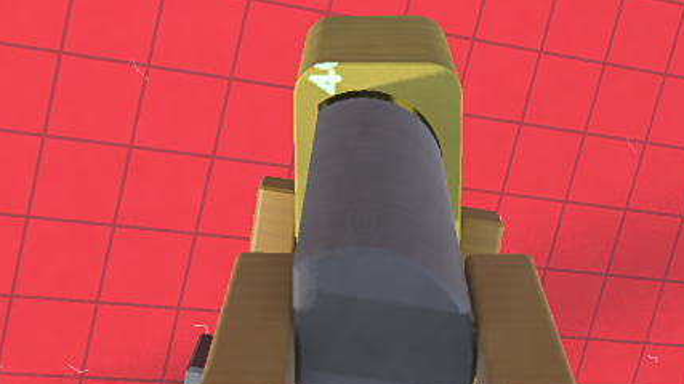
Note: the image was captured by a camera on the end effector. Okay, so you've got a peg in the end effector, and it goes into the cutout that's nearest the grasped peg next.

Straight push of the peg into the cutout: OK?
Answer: Yes. It's lined up and straight, so guide it straight in.
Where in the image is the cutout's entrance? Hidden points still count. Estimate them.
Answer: (364, 165)
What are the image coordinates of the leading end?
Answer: (363, 172)
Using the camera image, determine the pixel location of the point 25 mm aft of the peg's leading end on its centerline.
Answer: (363, 218)
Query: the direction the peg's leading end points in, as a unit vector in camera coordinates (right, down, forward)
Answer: [0.02, -0.21, 0.98]
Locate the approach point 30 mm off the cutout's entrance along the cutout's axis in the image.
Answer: (363, 220)
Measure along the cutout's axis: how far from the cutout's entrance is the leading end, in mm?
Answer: 4.1 mm
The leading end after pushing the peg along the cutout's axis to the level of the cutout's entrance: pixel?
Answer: (363, 165)
